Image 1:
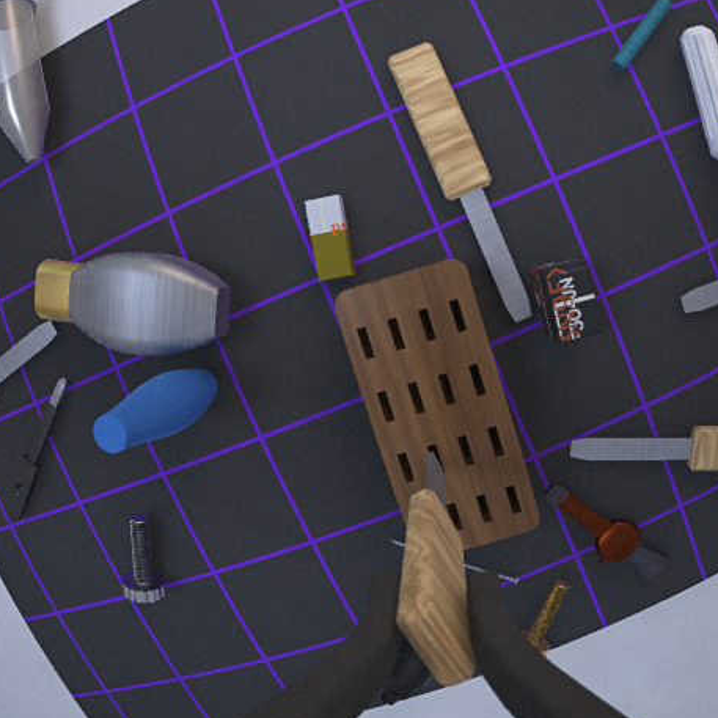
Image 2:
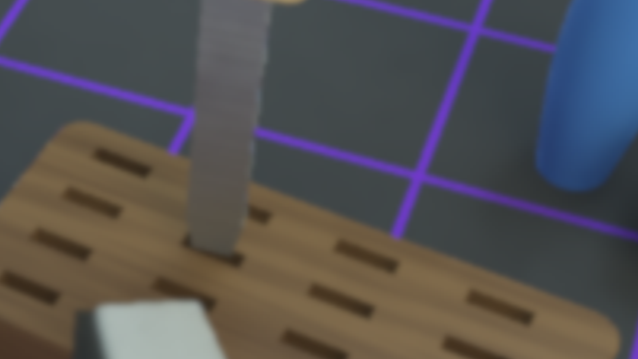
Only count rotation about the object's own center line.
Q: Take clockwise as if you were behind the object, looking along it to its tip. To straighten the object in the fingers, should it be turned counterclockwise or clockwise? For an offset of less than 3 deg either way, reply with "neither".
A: clockwise
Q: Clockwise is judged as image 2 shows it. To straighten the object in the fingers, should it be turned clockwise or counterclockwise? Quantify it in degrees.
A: 28.0 deg clockwise
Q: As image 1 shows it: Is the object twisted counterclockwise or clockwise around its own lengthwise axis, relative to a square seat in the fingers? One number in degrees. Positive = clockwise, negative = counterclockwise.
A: -28.0
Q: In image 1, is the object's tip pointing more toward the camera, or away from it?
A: away
